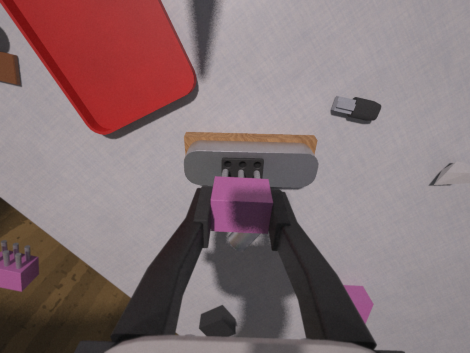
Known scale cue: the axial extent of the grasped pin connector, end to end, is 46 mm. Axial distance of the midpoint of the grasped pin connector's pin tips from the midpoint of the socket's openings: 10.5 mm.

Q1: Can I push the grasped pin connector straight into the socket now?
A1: Not yet. Shift the grasped pin connector 2 mm right and 1 mm towards the camera. Then push it straight in.
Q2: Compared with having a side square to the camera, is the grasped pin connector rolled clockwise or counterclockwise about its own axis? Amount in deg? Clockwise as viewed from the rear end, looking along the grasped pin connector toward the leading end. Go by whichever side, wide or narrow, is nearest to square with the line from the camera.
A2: clockwise, 3 deg
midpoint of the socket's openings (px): (242, 171)
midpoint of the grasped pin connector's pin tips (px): (240, 179)
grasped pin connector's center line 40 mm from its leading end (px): (240, 211)
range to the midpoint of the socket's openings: 19.6 cm
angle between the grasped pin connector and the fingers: 1 deg
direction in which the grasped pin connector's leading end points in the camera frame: [0.02, -0.51, 0.86]
